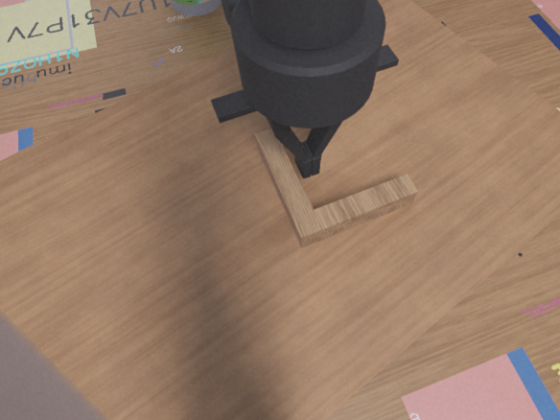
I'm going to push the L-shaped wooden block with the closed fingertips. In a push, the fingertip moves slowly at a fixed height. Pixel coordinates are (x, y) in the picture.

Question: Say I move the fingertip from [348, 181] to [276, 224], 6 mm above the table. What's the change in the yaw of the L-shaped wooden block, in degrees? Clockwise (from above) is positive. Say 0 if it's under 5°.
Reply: 0
